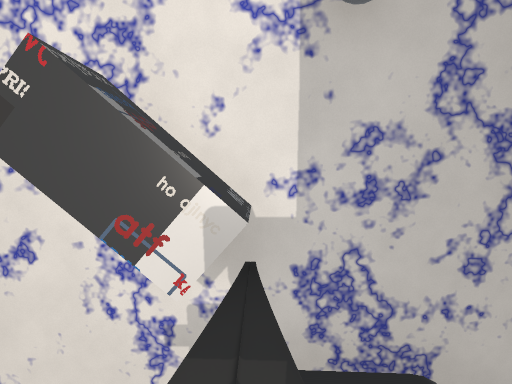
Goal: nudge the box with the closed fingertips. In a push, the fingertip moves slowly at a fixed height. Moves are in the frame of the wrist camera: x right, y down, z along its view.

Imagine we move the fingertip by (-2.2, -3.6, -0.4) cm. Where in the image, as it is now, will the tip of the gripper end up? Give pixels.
(213, 206)

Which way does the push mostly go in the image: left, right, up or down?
up

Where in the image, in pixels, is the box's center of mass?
(134, 173)

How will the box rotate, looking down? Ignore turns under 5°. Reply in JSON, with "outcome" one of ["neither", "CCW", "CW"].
{"outcome": "CCW"}
